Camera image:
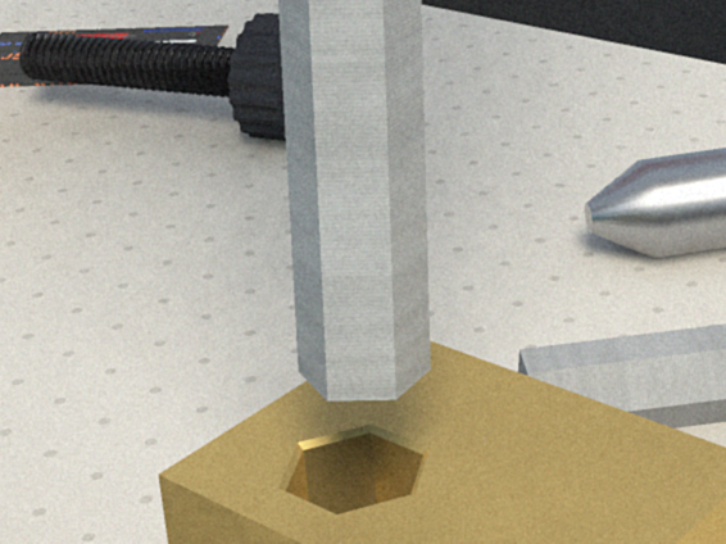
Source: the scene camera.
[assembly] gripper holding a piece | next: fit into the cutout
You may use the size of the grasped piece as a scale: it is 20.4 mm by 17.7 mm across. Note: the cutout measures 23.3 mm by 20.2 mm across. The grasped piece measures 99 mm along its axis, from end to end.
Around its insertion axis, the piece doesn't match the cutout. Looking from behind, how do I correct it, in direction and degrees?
Counter-clockwise by 20.2°
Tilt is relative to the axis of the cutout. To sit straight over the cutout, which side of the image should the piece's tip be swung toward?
Right
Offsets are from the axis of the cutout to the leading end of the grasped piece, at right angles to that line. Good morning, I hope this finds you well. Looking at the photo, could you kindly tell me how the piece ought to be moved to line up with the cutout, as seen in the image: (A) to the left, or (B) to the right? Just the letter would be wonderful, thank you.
A
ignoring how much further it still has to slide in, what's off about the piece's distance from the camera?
it's too close
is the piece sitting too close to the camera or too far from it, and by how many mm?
too close to the camera, 4.5 mm
